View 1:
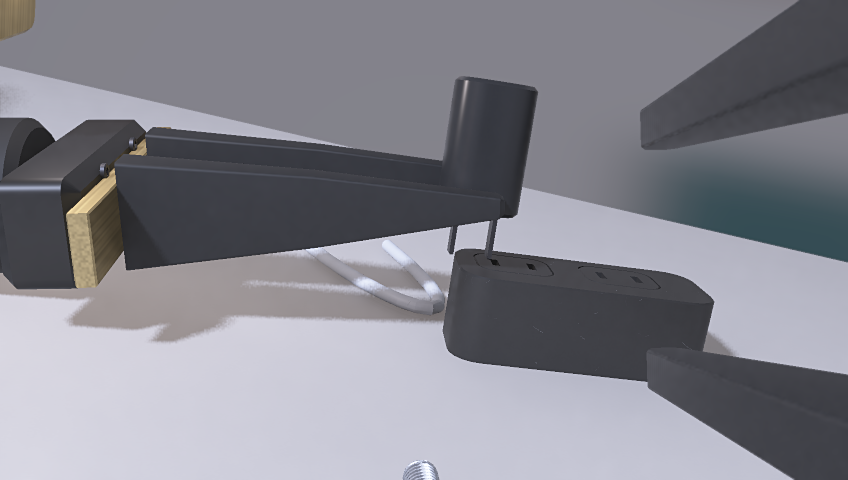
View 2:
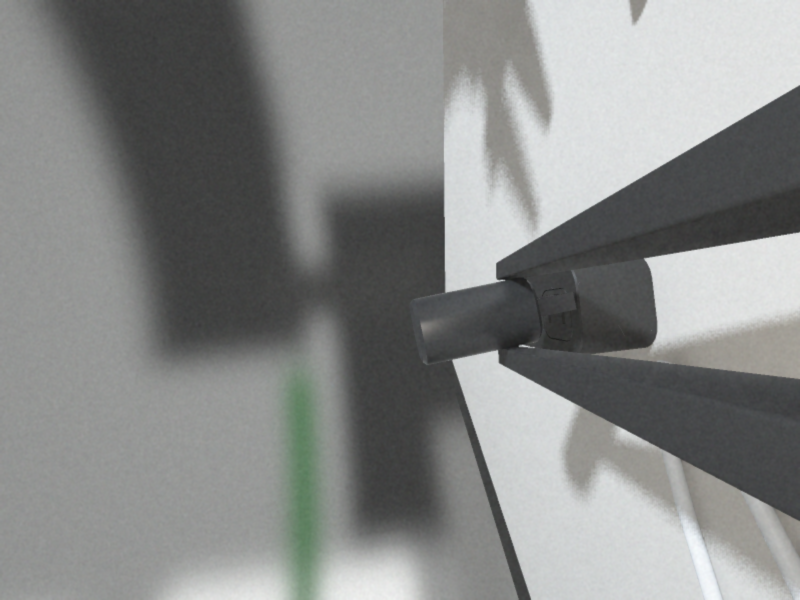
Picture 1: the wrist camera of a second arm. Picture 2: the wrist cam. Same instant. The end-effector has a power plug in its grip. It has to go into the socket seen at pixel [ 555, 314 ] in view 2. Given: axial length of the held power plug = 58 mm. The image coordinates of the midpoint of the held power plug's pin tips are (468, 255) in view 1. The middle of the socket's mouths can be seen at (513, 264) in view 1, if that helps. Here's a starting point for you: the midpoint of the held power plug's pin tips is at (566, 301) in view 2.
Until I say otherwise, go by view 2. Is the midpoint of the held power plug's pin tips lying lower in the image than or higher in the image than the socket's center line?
Higher
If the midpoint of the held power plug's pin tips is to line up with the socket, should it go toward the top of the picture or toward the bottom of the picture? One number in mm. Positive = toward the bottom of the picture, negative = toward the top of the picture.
4.8
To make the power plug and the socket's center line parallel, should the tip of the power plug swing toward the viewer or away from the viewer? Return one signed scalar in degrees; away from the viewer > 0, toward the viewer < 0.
1
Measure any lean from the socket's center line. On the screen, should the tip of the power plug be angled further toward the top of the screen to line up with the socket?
No
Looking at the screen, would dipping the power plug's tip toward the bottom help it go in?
Yes
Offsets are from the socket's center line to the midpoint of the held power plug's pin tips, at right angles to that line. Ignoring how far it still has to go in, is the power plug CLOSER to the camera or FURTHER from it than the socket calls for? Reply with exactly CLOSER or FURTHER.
CLOSER
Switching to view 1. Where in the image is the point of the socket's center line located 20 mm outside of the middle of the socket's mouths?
(523, 207)
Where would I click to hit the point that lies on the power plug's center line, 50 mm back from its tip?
(493, 105)
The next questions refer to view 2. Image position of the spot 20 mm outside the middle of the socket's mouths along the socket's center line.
(508, 320)
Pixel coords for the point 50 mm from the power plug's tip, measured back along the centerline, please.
(435, 328)
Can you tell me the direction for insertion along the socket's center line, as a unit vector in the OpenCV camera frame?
[0.99, -0.11, 0.04]
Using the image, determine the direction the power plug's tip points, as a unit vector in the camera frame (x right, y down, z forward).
[0.98, -0.20, 0.03]
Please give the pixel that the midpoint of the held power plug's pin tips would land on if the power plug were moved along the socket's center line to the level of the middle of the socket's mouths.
(573, 300)
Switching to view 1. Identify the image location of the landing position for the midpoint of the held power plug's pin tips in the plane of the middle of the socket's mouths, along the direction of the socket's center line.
(467, 263)
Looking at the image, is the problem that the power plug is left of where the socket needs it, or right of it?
It's left of it.
